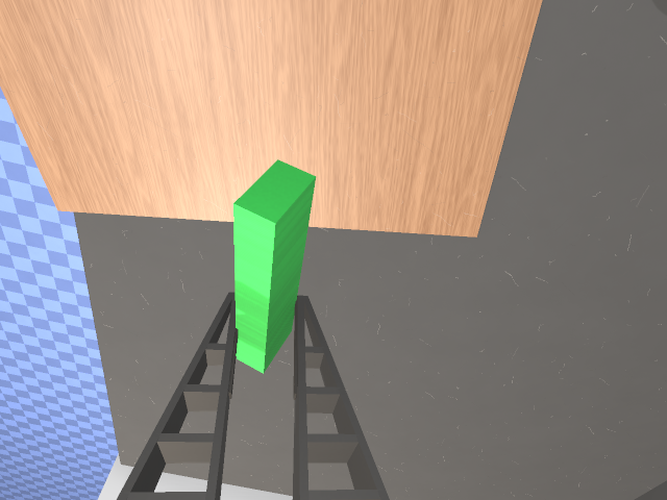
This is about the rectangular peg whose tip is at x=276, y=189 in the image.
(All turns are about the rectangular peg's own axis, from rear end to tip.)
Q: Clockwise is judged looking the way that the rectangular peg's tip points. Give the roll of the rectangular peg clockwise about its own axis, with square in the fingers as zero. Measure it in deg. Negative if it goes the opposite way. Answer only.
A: -28.8
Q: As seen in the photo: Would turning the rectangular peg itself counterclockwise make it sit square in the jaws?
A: Yes
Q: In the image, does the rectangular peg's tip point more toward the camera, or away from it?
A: Toward
